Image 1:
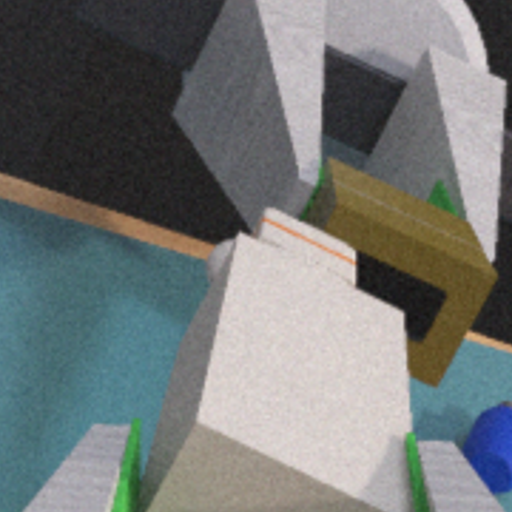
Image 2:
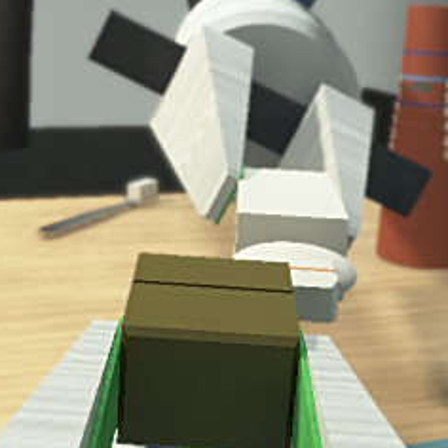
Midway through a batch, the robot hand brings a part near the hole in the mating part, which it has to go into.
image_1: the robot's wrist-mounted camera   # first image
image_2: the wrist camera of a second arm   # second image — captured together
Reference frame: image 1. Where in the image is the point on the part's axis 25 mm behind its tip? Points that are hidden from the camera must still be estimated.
(289, 334)
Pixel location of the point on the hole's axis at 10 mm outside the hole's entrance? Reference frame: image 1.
(395, 326)
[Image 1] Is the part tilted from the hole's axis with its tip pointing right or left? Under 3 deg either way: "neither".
Right
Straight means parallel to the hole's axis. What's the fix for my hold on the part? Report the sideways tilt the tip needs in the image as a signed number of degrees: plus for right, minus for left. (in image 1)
-4.8°
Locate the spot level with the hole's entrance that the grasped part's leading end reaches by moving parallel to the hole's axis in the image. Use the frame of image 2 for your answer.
(298, 305)
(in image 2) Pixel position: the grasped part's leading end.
(298, 303)
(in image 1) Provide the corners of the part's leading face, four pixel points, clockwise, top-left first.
(273, 208), (345, 243), (325, 279), (253, 244)
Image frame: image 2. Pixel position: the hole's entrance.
(210, 308)
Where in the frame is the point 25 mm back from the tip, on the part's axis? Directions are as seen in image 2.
(290, 254)
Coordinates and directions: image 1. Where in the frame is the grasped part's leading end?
(299, 244)
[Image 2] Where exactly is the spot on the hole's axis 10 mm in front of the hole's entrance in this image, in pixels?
(211, 280)
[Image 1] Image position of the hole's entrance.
(387, 297)
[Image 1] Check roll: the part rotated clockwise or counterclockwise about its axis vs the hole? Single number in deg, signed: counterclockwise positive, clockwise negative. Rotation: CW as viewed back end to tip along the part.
-0.8
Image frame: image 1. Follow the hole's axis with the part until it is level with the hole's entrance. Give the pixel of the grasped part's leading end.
(299, 242)
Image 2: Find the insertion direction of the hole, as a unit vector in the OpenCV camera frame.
[-0.03, 0.21, -0.98]
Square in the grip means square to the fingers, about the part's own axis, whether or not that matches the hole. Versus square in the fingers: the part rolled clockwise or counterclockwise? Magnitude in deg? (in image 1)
24.0 deg clockwise
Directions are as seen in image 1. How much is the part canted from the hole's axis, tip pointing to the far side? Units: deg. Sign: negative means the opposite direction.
-4.1
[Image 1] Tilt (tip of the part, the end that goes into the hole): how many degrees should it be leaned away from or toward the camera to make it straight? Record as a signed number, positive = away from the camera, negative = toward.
4.1°
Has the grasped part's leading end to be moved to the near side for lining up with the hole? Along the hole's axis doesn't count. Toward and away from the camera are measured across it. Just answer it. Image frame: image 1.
No
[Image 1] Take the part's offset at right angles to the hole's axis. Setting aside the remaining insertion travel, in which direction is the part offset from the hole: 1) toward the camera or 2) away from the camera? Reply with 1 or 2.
1
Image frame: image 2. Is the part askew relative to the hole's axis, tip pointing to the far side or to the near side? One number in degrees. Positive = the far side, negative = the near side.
-6.2
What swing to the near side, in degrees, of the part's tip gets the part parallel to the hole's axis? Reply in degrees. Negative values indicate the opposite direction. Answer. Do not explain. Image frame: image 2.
-6.2
